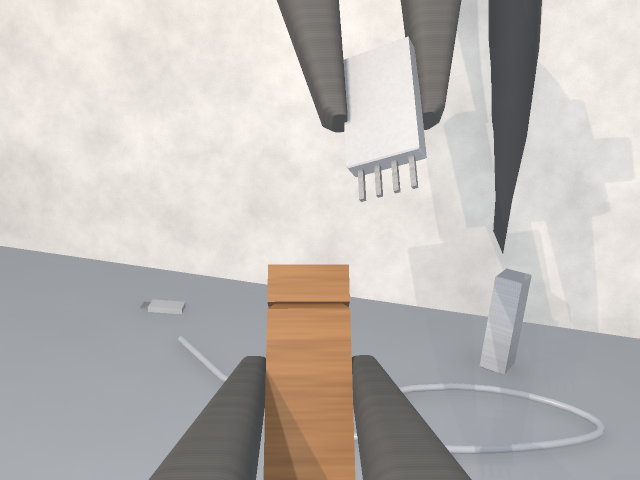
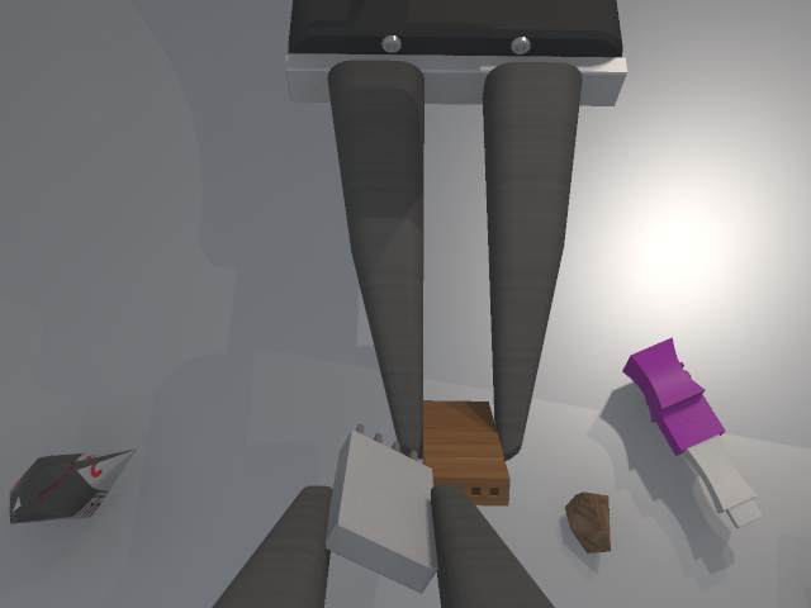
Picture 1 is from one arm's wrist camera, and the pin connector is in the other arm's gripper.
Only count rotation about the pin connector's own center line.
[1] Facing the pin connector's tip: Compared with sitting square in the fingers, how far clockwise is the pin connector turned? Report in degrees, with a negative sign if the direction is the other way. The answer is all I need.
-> -28
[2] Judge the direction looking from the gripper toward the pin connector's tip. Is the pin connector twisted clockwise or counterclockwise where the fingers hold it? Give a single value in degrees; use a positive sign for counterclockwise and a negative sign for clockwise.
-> -28
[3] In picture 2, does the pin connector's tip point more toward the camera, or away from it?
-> away
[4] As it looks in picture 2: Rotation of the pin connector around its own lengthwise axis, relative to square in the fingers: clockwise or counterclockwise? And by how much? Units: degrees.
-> clockwise, 28 degrees
